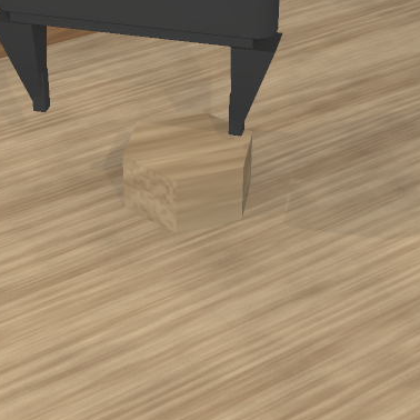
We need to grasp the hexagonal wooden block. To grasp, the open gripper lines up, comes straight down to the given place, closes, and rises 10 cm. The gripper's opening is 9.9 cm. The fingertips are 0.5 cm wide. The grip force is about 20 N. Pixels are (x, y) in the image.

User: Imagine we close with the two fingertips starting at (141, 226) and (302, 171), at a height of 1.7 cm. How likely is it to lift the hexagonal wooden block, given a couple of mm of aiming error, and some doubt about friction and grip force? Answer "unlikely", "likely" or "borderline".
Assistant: unlikely
